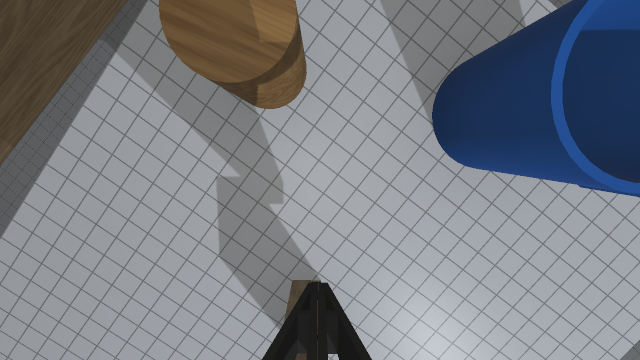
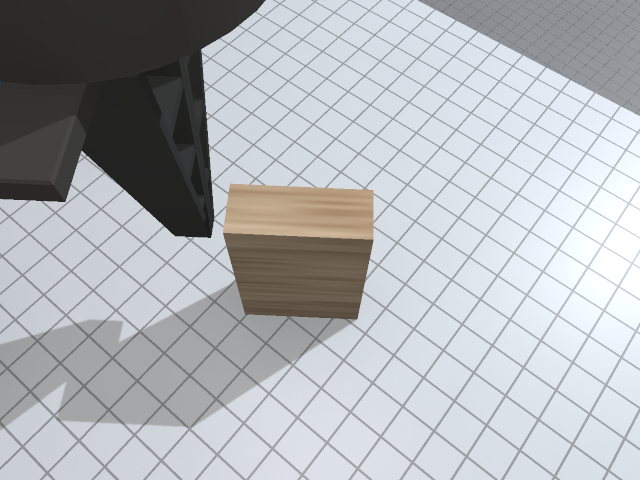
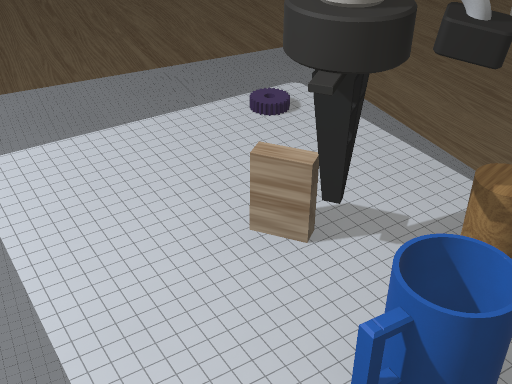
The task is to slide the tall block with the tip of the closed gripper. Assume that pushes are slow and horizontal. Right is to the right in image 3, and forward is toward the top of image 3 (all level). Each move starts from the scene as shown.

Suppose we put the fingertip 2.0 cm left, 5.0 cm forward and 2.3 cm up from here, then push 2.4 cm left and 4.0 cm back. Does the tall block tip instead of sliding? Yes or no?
Yes

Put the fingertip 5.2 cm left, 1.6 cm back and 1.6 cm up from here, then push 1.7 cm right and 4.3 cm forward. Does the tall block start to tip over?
Yes.

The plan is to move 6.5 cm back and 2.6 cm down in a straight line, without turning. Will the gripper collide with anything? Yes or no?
No

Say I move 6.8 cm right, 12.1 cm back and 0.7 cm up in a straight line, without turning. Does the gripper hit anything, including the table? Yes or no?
Yes

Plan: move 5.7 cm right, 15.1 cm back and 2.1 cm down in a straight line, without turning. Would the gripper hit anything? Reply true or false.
true
